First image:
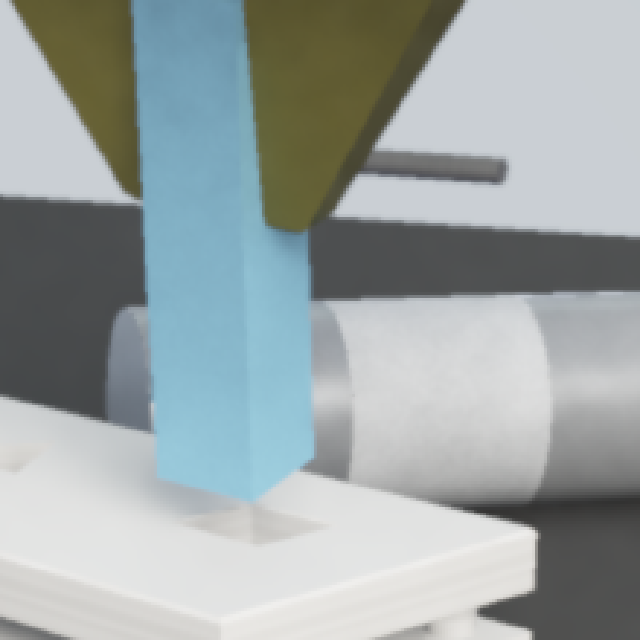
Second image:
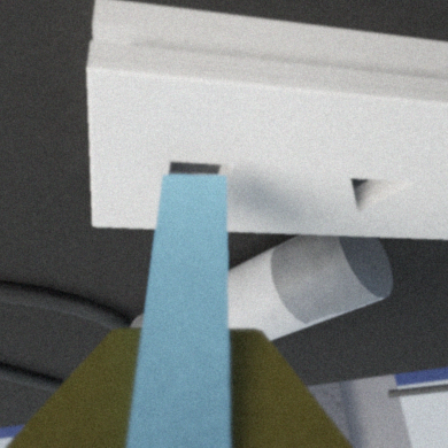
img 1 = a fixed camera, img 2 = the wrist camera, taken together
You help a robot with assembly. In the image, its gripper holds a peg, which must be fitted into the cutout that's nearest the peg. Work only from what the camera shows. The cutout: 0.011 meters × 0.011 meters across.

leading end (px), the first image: (235, 467)
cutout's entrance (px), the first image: (255, 523)
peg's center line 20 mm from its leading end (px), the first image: (228, 272)
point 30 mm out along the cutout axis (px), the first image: (263, 214)
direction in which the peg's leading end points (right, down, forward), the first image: [0.07, 0.88, 0.47]
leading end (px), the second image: (195, 197)
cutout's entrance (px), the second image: (197, 181)
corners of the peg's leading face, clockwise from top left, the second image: (162, 174), (226, 175), (225, 219), (166, 218)
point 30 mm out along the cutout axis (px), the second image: (205, 341)
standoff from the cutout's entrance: 6.5 mm
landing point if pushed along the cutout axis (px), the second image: (194, 167)
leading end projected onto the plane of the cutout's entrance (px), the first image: (234, 533)
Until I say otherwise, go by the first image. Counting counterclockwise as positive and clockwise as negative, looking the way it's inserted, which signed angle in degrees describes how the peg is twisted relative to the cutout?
10°
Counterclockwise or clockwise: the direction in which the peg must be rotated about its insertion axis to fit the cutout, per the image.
clockwise
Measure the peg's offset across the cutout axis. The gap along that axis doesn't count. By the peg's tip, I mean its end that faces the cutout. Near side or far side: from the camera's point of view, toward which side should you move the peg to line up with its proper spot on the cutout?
Far side
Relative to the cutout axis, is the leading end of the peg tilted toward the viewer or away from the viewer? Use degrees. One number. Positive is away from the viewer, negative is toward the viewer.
12
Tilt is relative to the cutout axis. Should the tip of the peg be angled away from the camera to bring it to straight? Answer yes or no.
no
